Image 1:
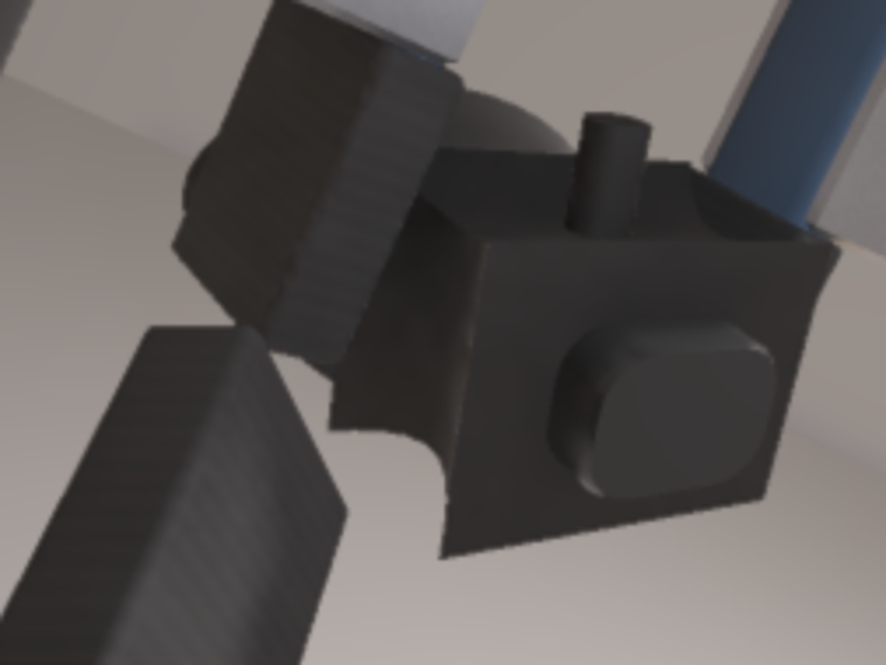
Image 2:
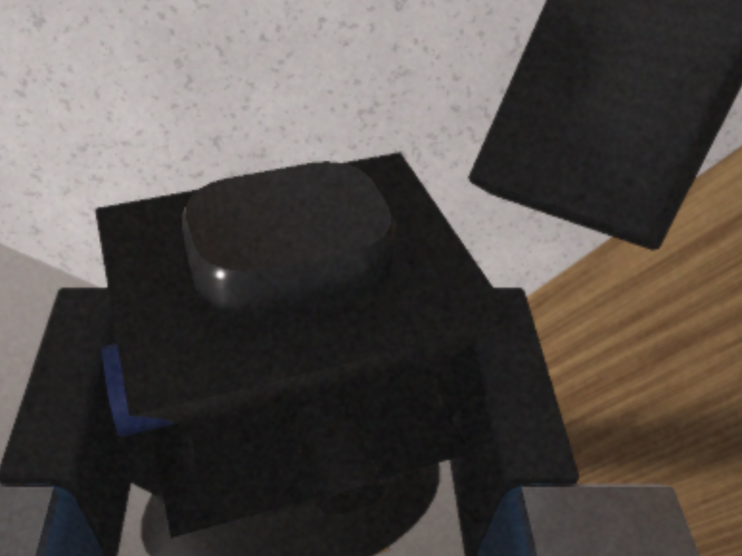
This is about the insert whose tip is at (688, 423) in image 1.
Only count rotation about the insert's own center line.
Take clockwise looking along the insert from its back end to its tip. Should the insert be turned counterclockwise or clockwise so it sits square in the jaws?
counterclockwise
